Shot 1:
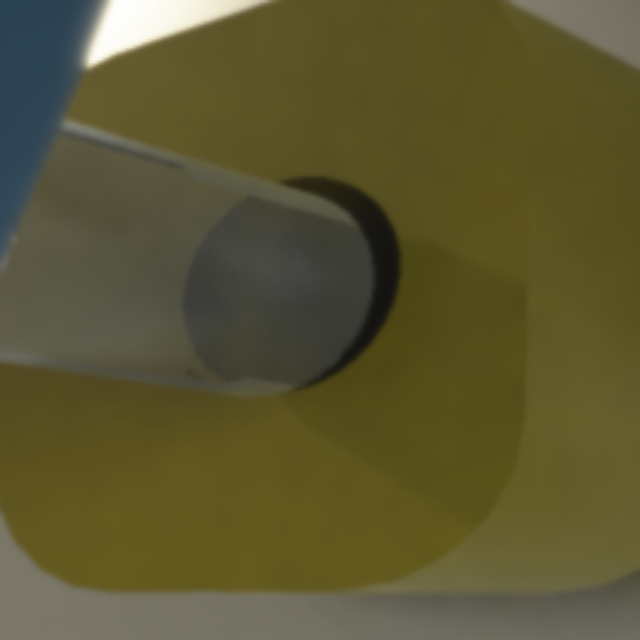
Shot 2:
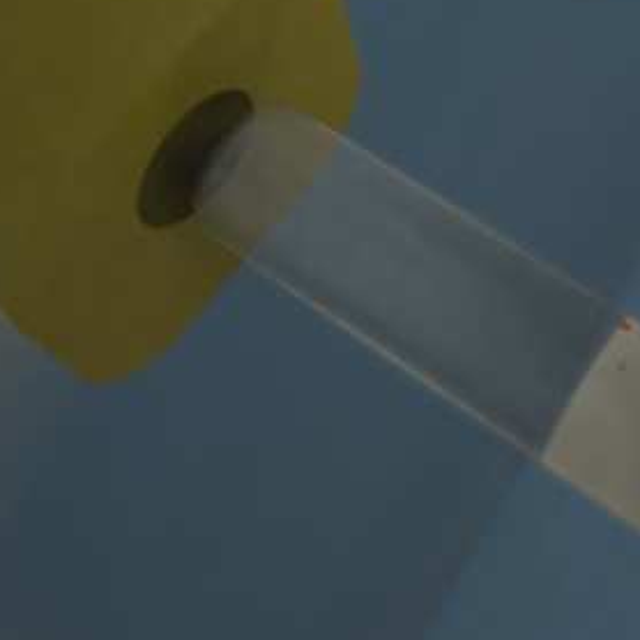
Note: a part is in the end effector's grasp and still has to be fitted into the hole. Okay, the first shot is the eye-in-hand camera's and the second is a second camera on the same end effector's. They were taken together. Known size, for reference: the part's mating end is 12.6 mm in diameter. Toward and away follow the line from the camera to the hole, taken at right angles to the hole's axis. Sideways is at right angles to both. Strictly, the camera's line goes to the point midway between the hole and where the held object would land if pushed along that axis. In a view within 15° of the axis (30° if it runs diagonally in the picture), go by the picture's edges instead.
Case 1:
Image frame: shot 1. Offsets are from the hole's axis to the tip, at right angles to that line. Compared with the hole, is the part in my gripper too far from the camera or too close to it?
It's too close to the camera.
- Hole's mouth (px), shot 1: (285, 286)
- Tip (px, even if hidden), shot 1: (274, 297)
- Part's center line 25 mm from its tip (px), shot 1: (31, 244)
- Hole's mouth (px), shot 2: (198, 158)
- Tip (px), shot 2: (242, 163)
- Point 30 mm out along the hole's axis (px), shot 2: (482, 347)
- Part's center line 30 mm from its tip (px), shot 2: (535, 355)
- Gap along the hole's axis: 4.1 mm
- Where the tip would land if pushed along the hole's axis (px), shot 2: (206, 139)
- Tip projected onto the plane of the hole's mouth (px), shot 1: (307, 304)
